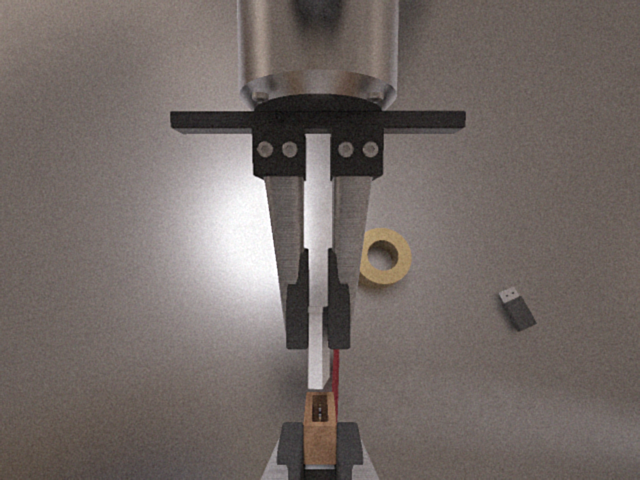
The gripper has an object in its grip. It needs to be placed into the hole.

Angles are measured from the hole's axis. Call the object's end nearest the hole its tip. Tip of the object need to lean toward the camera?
No
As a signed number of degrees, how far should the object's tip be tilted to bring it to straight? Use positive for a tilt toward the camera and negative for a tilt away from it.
-8°
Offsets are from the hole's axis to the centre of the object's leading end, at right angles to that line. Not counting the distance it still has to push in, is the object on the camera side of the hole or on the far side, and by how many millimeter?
On the far side, 4.9 mm.
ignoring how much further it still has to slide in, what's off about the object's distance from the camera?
it's too far
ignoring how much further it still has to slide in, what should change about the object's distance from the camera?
make it closer
